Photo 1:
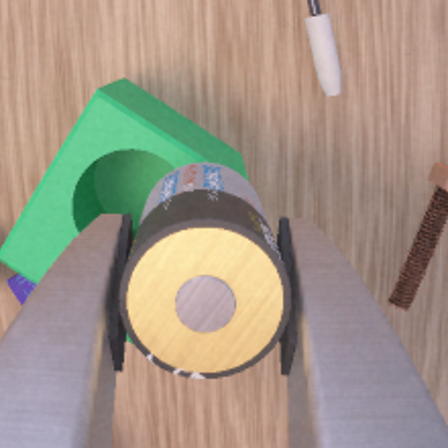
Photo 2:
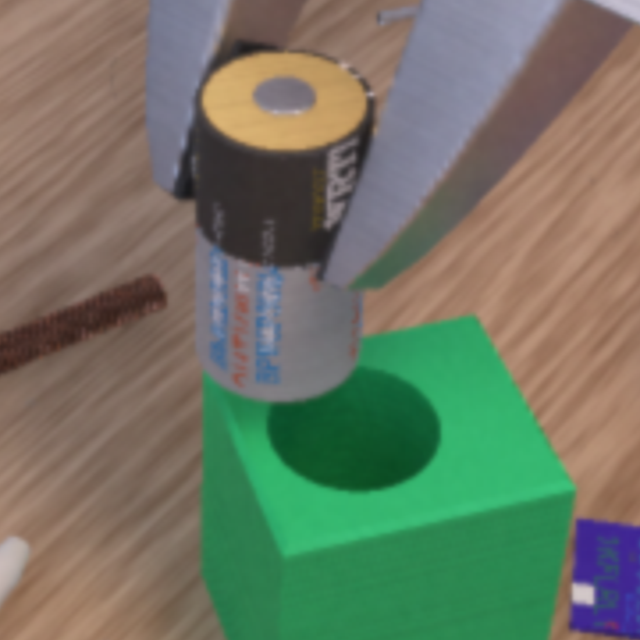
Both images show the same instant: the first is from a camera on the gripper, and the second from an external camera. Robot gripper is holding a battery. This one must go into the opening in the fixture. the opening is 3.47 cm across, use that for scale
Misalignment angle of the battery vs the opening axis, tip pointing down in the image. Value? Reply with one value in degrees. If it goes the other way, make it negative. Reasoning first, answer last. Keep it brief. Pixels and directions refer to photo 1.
Tip at [203, 221]
50 mm back along its center line: [204, 283]
If it were straight, that would be at [201, 283]
The difference has a component of 0.1 px down in the image
At about 4.6 px/mm, that's 0.1 / 4.6 = 0.0 mm
Its back end leans asin(0.0 / 50) = 0° that way
Final answer: 0

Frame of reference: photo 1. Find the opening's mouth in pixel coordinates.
[131, 208]

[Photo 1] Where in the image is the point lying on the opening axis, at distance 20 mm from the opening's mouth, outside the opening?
[123, 227]

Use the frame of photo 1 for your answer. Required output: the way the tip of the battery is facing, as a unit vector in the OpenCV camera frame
[-0.01, -0.25, 0.97]

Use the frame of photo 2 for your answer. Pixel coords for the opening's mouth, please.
[353, 426]

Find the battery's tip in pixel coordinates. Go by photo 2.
[278, 345]

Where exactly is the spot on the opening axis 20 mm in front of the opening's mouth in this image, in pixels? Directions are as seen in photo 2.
[359, 354]

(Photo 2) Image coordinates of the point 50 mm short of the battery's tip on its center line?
[283, 147]

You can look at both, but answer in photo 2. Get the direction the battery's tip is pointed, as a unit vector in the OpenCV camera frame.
[-0.02, 0.76, 0.65]

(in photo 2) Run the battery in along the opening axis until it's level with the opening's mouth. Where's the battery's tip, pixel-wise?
[276, 375]

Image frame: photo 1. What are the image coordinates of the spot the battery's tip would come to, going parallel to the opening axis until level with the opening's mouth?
[203, 213]
